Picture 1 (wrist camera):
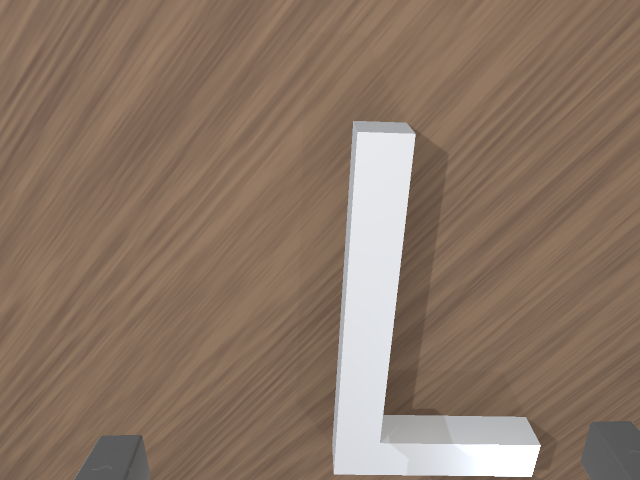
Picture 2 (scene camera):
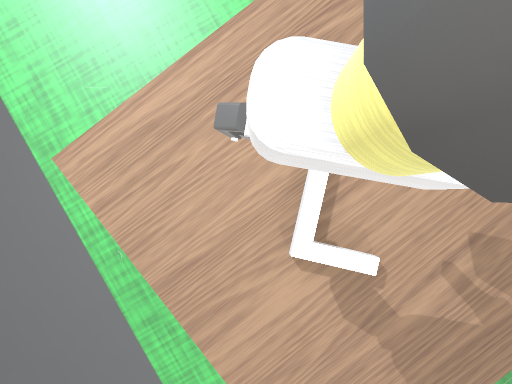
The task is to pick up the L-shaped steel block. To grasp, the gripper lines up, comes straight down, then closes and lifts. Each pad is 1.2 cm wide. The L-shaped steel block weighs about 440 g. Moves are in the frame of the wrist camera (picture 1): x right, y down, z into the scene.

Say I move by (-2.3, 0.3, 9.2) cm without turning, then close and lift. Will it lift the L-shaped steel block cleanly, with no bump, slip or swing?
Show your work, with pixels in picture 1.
Open fingertips: (167, 365) and (405, 358)
Their height above the table: 0.7 cm
Way in: clear.
The fingers overlap it by 0.8 cm from their tips.
Width at the pads: 1.6 cm
Once gripped, the pads press on it head-on.
Weight: about 440 g
Center of mass: (395, 362), 1.3 cm horizontally from the middle of where it's gripped
The pads can hold that.
Answer: Yes
